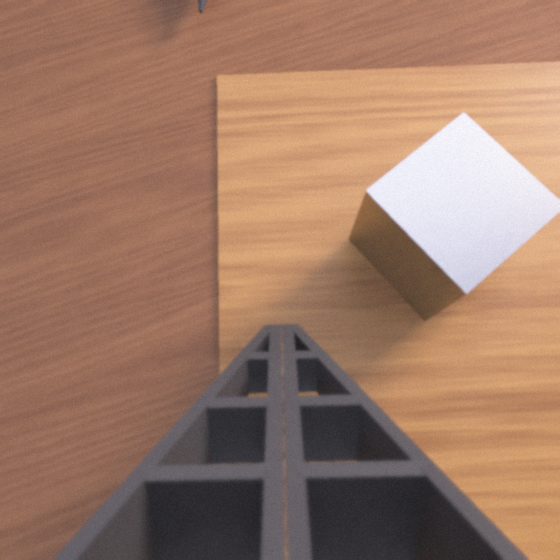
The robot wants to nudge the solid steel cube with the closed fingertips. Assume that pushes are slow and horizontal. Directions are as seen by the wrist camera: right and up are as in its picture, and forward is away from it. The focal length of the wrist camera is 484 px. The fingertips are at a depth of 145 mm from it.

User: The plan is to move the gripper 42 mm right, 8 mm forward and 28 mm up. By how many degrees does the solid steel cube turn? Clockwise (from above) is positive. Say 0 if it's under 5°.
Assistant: 0

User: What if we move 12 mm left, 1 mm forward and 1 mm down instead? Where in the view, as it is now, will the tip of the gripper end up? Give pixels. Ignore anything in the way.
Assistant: (243, 336)
